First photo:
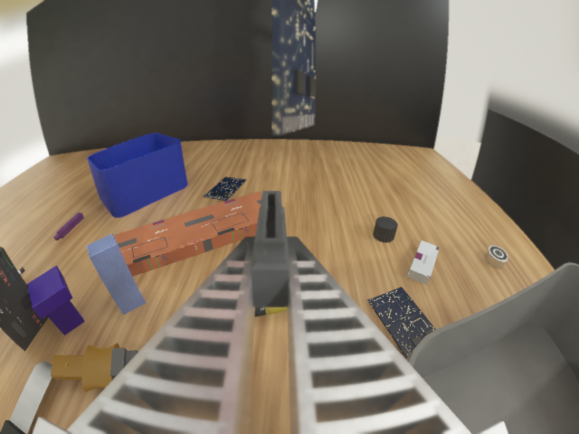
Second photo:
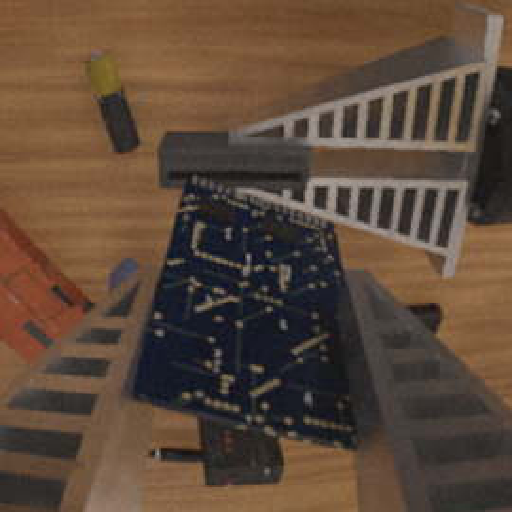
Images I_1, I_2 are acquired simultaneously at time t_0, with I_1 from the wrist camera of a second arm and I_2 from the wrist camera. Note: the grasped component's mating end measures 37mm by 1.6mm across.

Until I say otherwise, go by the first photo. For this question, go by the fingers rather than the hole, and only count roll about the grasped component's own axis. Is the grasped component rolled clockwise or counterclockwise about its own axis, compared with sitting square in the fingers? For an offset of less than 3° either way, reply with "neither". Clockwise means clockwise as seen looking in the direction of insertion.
Clockwise
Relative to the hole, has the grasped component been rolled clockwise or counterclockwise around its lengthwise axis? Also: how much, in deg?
20° clockwise
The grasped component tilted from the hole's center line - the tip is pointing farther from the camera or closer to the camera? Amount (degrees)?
0°
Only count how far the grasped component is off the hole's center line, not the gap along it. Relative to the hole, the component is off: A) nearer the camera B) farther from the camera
A
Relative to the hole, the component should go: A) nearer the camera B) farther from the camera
B
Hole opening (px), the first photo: [271, 210]
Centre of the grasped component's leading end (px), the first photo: [298, 129]
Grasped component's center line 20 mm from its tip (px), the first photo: [299, 59]
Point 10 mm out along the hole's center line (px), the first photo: [270, 182]
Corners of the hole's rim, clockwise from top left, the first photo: [268, 192], [275, 192], [275, 236], [264, 236]
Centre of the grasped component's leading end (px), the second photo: [261, 201]
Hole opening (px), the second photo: [233, 177]
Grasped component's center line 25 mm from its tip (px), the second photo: [260, 262]
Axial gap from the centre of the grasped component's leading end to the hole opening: 28 mm
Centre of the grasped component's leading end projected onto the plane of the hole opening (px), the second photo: [262, 152]
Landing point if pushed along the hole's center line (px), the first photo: [296, 220]
